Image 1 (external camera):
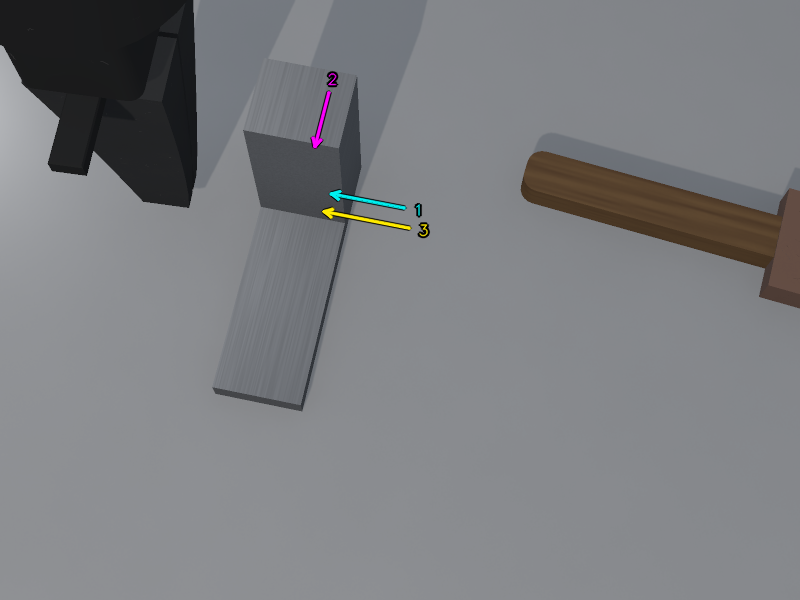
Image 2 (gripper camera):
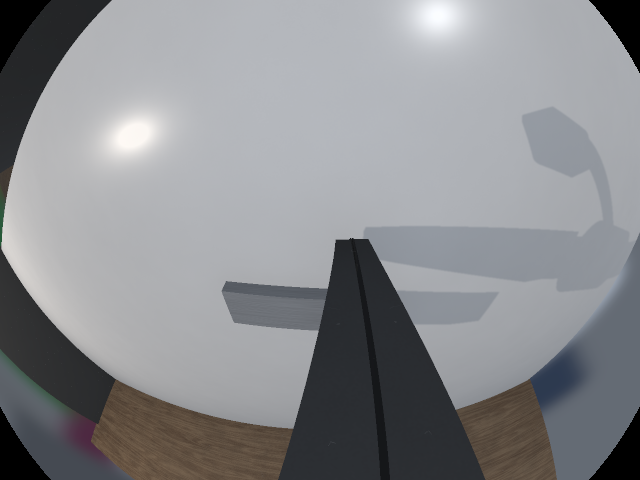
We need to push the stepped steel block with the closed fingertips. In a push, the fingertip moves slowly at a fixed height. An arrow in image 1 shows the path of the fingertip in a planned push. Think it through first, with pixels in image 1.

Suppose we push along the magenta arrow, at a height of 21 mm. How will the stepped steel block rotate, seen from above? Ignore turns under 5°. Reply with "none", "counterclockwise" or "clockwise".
Center of mass: (300, 188)
Path: (328, 92) to (315, 146)
The line of the push goes through the center of mass.
That leaves almost no lever to turn it.
Answer: none
